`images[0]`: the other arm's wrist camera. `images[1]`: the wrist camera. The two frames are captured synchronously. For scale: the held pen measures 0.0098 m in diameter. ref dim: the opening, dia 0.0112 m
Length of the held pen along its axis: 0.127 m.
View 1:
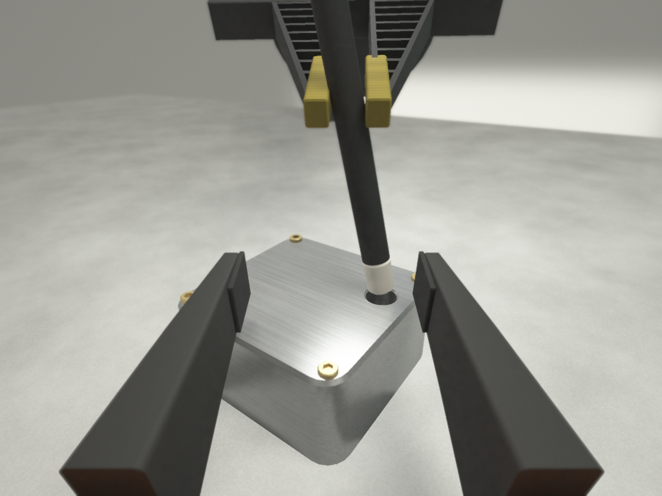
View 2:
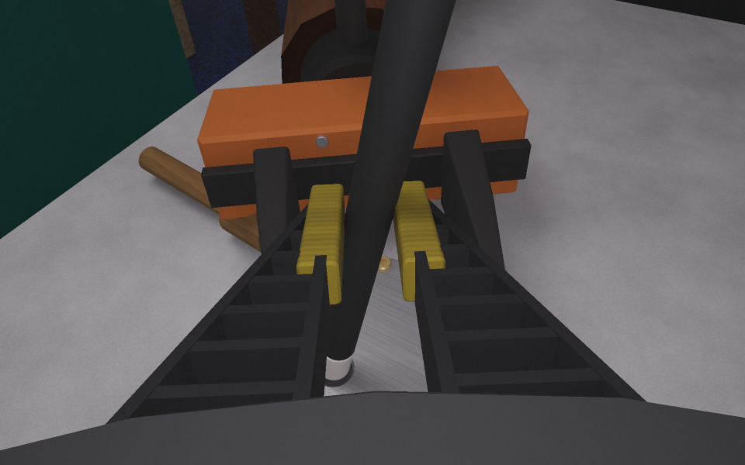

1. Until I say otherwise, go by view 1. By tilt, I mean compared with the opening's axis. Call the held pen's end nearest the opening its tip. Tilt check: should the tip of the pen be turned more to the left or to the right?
left
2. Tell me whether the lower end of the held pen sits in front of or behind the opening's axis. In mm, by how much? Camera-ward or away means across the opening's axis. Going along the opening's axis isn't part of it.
Behind, 1 mm
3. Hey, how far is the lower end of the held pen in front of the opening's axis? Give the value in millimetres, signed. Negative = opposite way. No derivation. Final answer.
-1
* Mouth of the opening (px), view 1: (381, 295)
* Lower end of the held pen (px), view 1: (381, 288)
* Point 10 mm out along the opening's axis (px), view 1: (382, 271)
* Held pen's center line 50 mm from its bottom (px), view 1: (356, 153)
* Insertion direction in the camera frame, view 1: [0.02, 0.89, 0.46]
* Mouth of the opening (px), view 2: (333, 367)
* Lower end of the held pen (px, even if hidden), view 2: (332, 366)
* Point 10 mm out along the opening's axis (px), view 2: (330, 351)
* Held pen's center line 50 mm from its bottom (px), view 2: (358, 261)
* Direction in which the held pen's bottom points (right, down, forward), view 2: [-0.17, 0.66, 0.73]
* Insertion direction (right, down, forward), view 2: [0.02, 0.67, 0.74]
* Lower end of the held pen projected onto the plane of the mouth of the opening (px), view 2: (333, 370)
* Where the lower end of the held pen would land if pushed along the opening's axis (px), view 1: (381, 294)
